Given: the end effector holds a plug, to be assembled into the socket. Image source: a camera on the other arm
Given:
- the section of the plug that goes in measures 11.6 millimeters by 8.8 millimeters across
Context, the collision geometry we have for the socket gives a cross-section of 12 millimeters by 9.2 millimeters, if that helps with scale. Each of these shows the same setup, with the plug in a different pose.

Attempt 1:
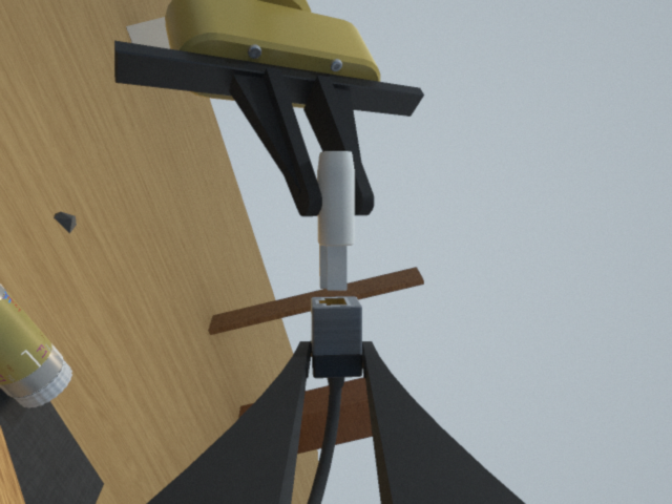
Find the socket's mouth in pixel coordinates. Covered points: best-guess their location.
(335, 301)
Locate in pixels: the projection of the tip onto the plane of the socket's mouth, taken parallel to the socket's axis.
(335, 301)
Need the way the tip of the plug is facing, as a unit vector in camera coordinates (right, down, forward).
[0.01, 0.99, 0.10]

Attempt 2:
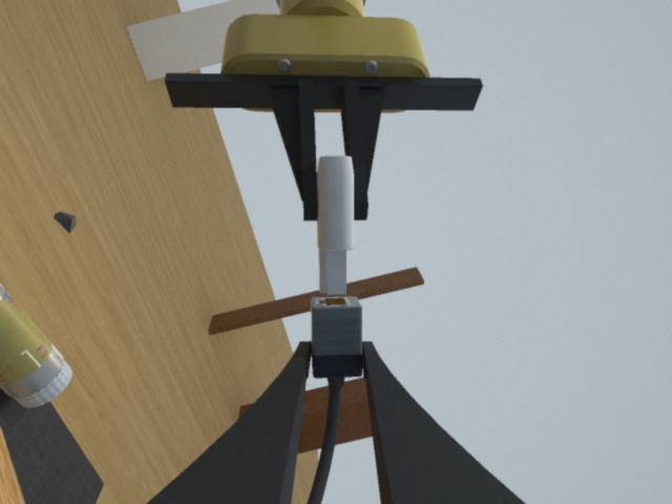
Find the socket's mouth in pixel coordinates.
(335, 301)
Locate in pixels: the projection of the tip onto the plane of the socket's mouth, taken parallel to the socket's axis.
(335, 301)
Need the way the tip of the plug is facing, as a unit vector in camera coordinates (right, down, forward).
[0.01, 1.00, 0.10]

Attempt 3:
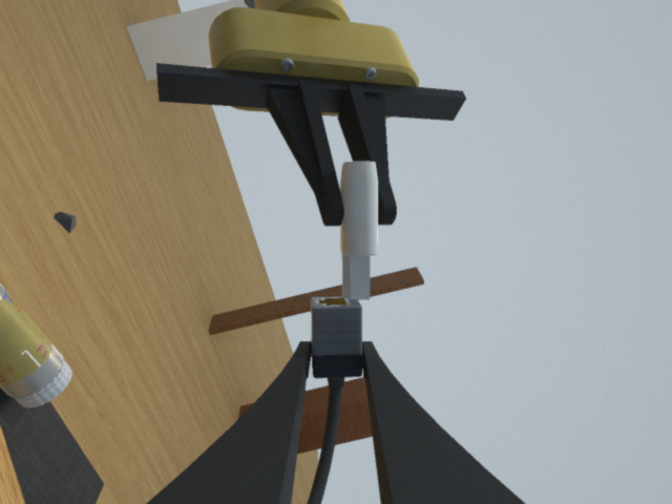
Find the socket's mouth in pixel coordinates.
(335, 301)
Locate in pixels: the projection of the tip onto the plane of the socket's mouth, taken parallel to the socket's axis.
(358, 301)
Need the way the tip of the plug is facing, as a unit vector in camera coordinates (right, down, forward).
[0.01, 1.00, 0.09]

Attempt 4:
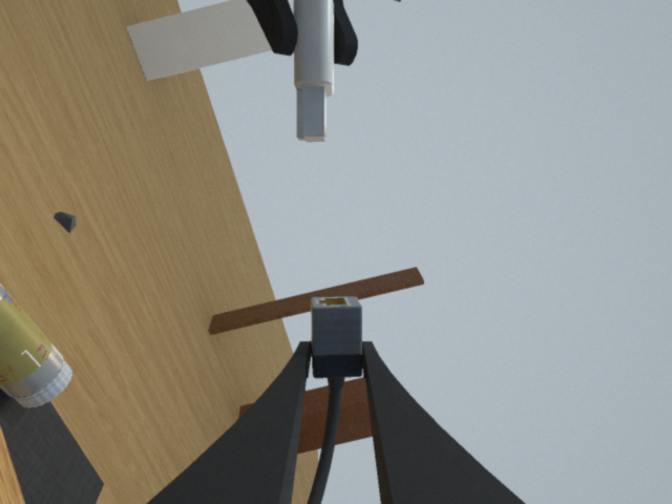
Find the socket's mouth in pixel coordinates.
(335, 301)
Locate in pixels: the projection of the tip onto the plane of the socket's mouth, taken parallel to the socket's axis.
(316, 306)
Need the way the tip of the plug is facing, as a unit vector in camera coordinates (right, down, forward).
[0.00, 1.00, 0.09]
